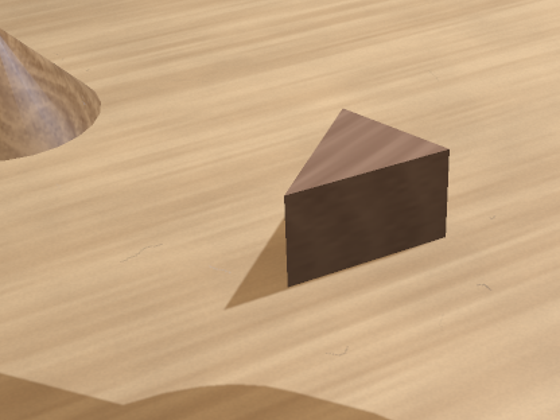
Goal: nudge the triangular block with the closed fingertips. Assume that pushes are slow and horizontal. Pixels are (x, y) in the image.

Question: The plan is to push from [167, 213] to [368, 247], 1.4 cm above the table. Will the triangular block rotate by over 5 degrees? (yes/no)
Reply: yes
